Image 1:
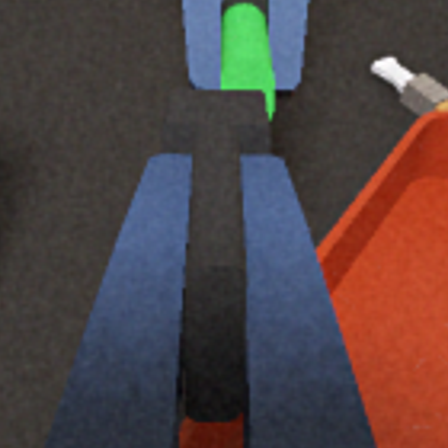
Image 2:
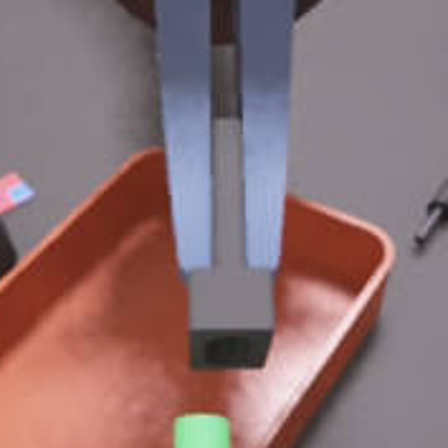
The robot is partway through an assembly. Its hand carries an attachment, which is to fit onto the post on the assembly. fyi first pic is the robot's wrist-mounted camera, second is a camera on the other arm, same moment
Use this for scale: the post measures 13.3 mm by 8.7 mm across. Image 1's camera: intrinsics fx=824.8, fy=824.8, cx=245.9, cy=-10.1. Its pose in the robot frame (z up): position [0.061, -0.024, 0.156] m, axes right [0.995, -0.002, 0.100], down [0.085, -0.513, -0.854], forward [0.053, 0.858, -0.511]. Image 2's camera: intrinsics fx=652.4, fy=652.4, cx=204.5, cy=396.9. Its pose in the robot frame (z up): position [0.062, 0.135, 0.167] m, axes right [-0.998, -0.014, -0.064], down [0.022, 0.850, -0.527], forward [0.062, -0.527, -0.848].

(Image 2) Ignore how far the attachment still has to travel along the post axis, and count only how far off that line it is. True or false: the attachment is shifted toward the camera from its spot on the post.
False
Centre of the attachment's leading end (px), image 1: (215,147)
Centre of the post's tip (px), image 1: (247,94)
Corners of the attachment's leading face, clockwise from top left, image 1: (167,87), (265,88), (261,203), (167,203)
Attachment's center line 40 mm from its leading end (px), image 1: (214,335)
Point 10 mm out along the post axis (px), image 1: (248,122)
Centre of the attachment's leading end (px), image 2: (229,352)
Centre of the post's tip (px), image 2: (201,426)
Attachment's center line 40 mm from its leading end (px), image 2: (225,159)
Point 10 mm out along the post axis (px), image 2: (201,370)
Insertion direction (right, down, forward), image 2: [0.00, 0.95, -0.31]
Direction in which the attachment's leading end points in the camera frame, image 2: [0.01, 0.95, -0.30]
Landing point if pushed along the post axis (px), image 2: (230,430)
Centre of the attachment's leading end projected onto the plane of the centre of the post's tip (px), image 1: (216,105)
